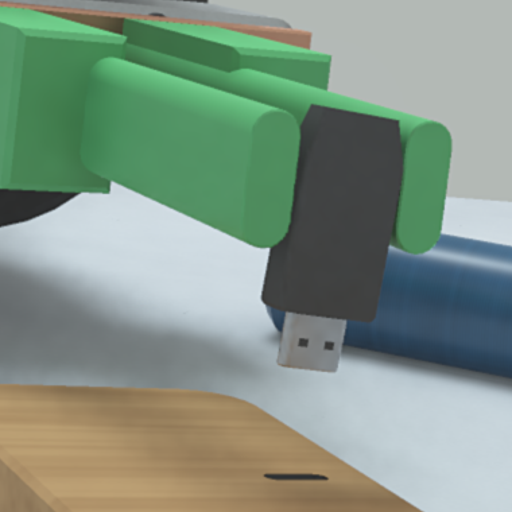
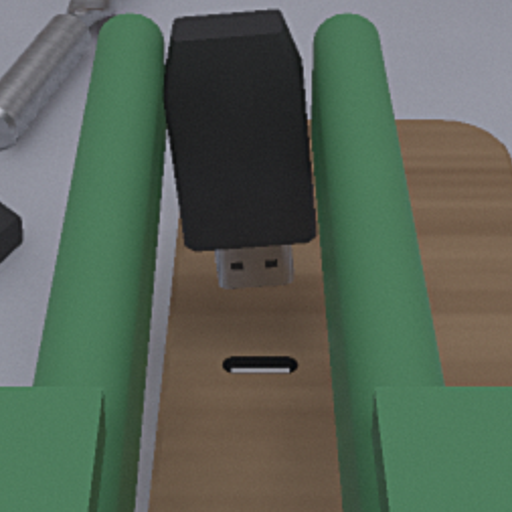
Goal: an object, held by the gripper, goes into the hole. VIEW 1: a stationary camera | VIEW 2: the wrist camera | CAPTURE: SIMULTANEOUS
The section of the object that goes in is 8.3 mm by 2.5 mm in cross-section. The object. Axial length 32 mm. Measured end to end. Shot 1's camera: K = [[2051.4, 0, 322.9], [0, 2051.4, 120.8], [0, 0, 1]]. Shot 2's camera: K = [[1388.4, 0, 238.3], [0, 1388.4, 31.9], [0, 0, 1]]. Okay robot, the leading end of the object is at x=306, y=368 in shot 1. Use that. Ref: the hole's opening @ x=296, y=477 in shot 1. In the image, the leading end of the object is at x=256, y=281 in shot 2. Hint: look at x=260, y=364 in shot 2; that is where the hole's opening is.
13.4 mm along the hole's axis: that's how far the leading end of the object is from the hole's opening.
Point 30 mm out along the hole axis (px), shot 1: x=328, y=238
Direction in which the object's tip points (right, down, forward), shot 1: [-0.19, 0.98, 0.01]
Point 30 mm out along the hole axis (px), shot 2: x=257, y=144
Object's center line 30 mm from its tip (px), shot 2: x=229, y=45
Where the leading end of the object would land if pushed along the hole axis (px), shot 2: x=258, y=374
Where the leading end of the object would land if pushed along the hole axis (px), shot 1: x=292, y=473
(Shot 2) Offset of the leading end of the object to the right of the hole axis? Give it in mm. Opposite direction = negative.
-0.2
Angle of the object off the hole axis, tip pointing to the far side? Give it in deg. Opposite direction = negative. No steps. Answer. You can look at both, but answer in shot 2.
2
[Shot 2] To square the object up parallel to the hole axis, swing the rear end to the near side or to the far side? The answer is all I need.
Far side
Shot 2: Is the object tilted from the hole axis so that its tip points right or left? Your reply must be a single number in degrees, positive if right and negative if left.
4
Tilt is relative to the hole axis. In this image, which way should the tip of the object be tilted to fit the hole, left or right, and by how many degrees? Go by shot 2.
Left, 4 degrees
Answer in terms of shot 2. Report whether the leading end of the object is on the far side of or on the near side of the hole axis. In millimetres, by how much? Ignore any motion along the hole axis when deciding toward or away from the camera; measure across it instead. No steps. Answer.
Near side, 1.6 mm
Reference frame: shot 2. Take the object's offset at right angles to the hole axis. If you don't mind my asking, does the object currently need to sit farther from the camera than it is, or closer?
farther
